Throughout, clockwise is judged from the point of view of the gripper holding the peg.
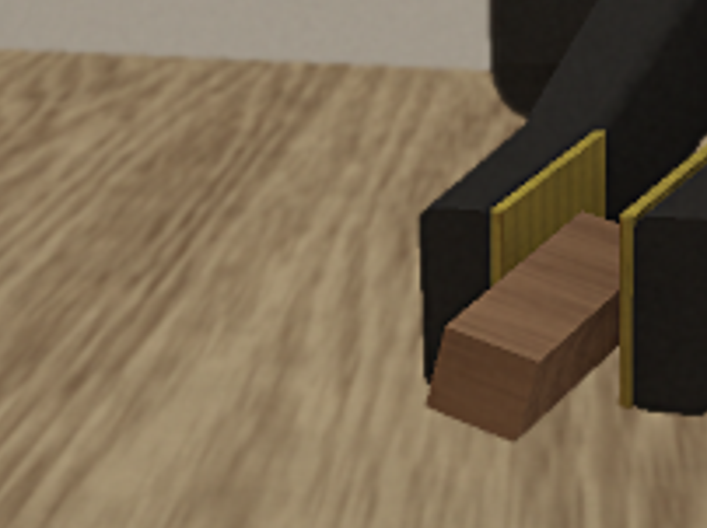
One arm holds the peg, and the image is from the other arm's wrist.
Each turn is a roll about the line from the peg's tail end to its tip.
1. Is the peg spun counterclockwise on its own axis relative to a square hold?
yes
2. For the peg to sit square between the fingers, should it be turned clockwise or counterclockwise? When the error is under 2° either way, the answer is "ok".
clockwise
